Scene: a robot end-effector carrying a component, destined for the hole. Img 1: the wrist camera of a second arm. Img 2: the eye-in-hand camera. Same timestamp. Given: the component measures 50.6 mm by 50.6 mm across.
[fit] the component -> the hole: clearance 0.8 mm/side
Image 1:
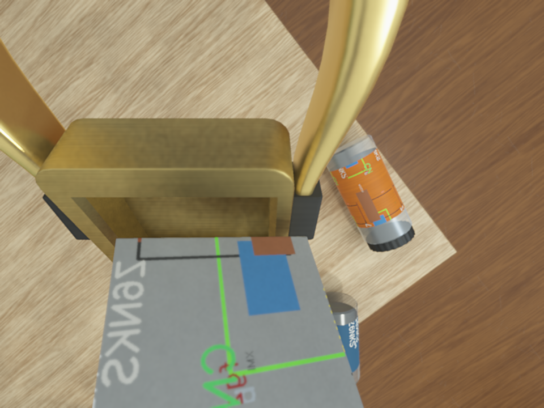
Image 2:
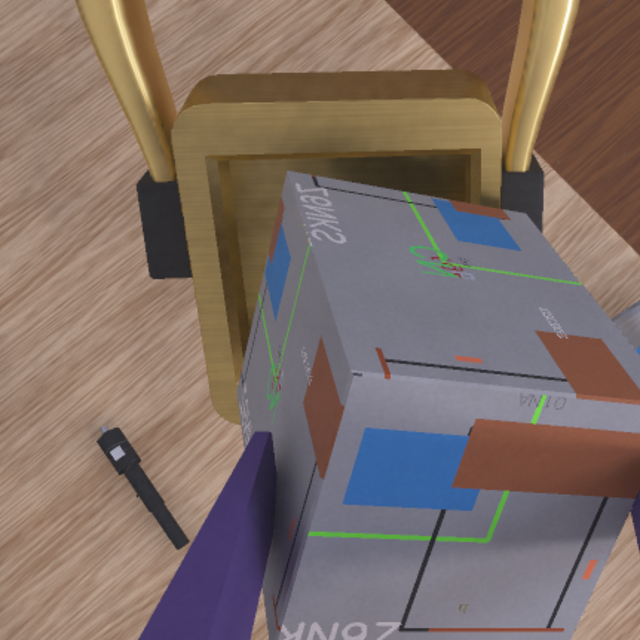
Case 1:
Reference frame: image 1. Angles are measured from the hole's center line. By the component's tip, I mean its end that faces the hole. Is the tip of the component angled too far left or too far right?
Too far left

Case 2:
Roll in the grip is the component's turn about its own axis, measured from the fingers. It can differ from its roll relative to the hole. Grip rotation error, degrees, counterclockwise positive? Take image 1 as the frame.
-17°

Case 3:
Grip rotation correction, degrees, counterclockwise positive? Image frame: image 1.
+17°

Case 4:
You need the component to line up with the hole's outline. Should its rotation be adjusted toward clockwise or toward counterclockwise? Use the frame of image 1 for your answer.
It should be adjusted toward counterclockwise.

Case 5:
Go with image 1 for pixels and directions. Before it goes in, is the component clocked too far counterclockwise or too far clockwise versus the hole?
clockwise

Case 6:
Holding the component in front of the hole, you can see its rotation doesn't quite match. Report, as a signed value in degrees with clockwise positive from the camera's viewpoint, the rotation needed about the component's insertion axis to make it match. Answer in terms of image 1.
-17 degrees

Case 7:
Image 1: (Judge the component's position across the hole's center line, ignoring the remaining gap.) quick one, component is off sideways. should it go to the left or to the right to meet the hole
to the left

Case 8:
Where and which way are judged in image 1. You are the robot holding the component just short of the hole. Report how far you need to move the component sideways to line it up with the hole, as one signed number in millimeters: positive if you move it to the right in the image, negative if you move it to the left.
-6.2 mm

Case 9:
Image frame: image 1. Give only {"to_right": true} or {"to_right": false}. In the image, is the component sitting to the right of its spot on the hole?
{"to_right": true}
